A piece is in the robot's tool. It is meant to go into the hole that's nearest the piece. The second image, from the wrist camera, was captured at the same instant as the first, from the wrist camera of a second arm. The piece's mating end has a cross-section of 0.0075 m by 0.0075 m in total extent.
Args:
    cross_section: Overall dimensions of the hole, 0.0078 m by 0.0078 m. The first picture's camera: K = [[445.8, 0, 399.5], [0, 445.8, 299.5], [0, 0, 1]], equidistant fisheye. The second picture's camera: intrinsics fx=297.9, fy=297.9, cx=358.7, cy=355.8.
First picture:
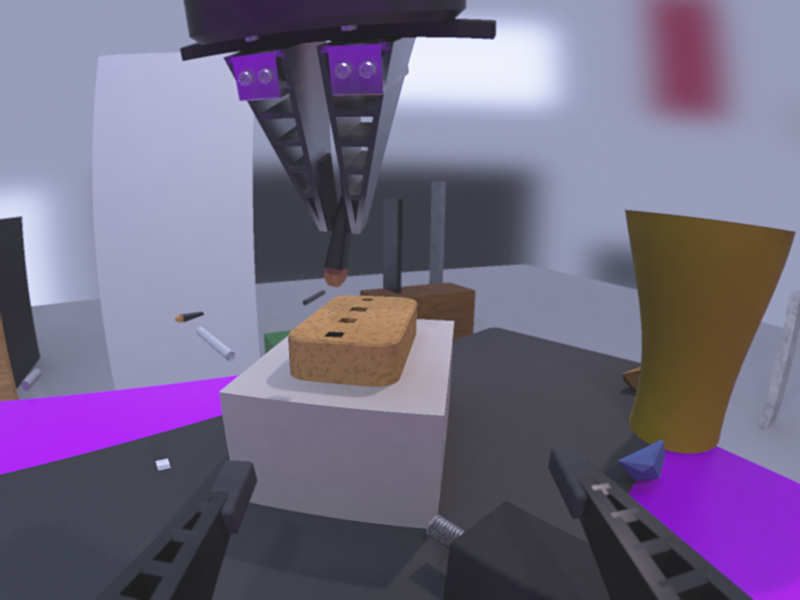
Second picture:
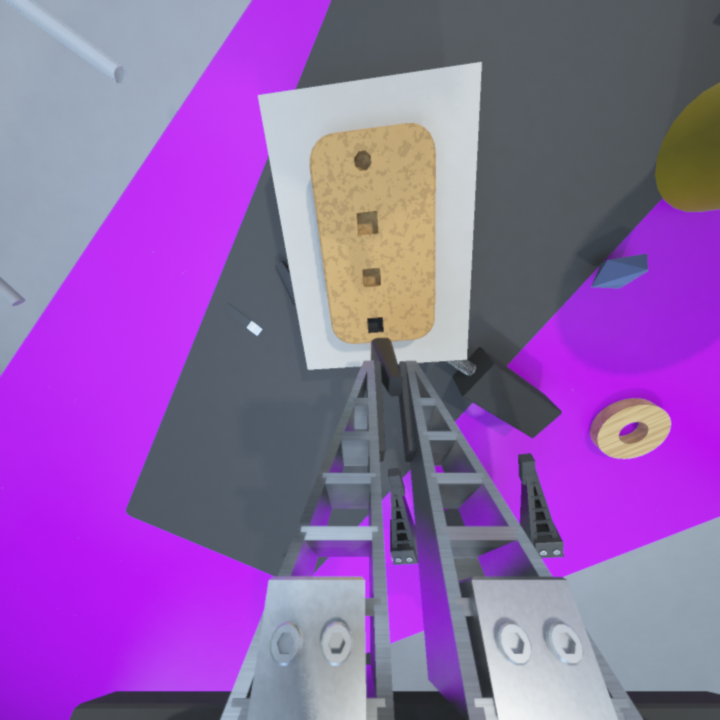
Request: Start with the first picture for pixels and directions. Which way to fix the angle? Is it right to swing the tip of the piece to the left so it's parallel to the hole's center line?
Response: no
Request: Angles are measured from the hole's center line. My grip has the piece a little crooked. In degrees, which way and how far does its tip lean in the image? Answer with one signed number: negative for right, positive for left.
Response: 8°
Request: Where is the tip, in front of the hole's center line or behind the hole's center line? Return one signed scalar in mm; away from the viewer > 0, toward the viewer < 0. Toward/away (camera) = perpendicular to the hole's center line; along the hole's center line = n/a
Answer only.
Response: -3
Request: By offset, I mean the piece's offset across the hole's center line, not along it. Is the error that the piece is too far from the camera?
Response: No
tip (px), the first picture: [334, 285]
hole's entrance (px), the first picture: [334, 334]
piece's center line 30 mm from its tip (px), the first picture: [344, 216]
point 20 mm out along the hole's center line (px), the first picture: [333, 290]
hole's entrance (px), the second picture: [375, 325]
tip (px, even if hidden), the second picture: [378, 346]
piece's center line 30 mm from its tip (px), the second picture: [390, 375]
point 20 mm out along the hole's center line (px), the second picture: [375, 339]
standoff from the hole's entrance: 23 mm
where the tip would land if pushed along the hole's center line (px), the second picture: [377, 329]
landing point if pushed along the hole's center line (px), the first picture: [335, 336]
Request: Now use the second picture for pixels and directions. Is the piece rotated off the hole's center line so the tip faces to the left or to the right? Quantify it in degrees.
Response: left, 8°
